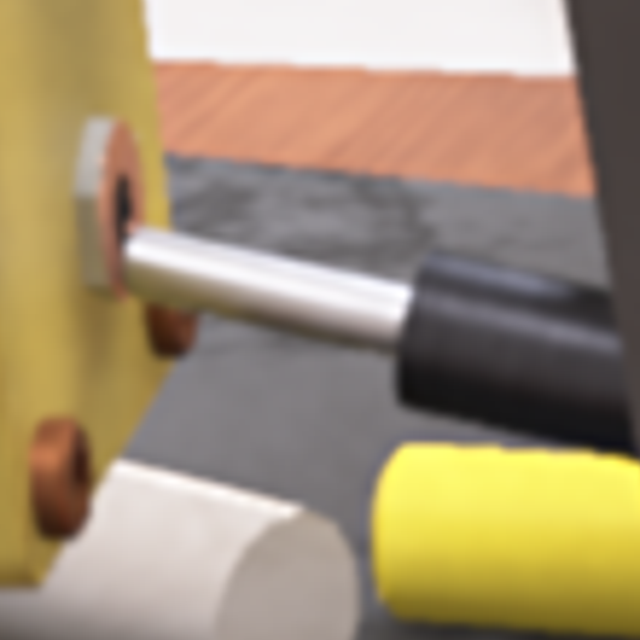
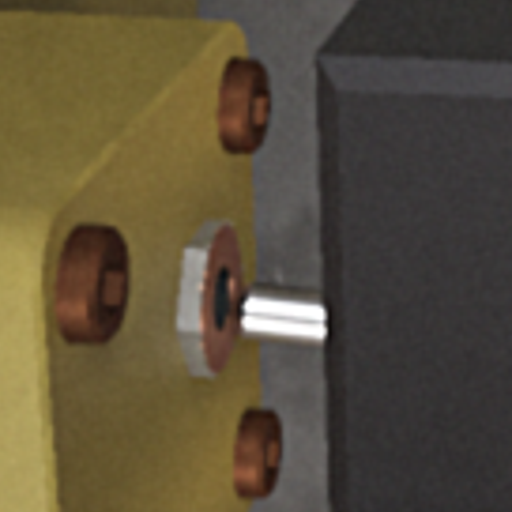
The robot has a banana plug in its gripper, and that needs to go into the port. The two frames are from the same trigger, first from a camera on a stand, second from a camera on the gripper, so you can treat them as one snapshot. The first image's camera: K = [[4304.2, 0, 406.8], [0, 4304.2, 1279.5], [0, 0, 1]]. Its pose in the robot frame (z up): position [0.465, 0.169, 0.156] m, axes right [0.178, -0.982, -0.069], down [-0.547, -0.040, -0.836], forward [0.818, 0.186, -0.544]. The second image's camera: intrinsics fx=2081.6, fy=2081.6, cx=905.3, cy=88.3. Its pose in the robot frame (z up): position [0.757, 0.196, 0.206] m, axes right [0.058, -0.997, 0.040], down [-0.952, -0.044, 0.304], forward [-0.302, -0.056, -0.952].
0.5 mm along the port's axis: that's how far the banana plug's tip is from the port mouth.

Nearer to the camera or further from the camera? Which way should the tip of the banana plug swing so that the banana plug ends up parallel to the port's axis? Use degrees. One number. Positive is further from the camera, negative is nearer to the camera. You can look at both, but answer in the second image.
13

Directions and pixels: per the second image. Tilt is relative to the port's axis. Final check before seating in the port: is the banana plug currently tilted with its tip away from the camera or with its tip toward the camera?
It is tilted with its tip 13° toward the camera.

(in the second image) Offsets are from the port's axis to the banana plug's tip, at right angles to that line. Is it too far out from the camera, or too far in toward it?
Too far out from the camera, 2.8 mm.
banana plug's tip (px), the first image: (127, 260)
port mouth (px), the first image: (122, 211)
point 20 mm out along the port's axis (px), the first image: (466, 209)
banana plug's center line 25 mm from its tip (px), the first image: (539, 356)
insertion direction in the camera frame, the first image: [-0.98, -0.04, 0.19]
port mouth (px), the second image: (221, 298)
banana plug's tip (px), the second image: (238, 308)
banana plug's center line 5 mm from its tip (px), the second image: (312, 317)
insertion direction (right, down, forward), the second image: [-1.00, -0.04, -0.06]
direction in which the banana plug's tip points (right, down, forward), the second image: [-0.95, -0.15, -0.26]
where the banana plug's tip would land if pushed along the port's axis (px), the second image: (231, 308)
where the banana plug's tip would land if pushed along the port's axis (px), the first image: (119, 260)

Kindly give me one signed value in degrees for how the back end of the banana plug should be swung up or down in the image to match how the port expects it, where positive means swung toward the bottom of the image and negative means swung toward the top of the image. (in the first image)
-12°

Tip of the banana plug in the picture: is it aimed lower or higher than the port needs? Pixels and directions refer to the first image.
higher
